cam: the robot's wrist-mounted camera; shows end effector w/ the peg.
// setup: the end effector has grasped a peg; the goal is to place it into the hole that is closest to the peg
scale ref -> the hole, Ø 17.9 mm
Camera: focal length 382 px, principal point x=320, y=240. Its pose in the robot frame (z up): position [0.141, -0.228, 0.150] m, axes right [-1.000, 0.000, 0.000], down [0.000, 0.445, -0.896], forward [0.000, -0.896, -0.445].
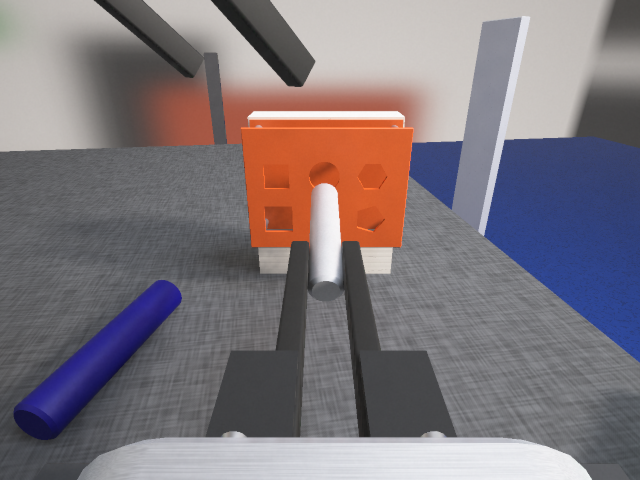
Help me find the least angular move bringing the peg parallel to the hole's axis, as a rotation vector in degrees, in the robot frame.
[10, 0, 0]
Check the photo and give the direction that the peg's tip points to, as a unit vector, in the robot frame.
[0.00, -0.98, 0.17]
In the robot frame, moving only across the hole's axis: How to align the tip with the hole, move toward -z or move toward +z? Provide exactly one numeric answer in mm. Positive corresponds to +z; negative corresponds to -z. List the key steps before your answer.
Move to the right ≈ 0.3 mm, along [-1.00, 0.00, 0.04]
Move away from the viewer ≈ -3.1 mm, along [-0.04, 0.00, -1.00]
z: 0.3 × 0.04 + -3.1 × -1.0 = 3.1 mm
So: 3.1
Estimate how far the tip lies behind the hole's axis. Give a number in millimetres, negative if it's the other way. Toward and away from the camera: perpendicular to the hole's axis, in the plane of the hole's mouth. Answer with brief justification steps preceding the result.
Tip at x=324, y=193, hole at x=324, y=176
Gap along the axis ≈ 20.1 mm
Pushed straight in, it lands at x=324, y=182
Its miss has a component of 5.2 px away from the viewer
Scale that way ≈ 1.65 px/mm
Offset = 5.2 / 1.65 = 3.2 mm
So: 3.2
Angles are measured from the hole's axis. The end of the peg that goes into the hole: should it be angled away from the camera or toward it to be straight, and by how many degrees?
Away from the camera, 10°
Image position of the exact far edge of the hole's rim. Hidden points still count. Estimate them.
x=324, y=191
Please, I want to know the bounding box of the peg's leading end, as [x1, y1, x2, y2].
[314, 184, 334, 202]
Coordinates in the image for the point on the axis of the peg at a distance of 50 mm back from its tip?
x=325, y=250
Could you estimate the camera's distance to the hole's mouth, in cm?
22.5 cm
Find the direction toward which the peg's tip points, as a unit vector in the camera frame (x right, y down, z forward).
[0.00, -0.59, 0.80]
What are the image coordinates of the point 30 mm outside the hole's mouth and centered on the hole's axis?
x=325, y=194
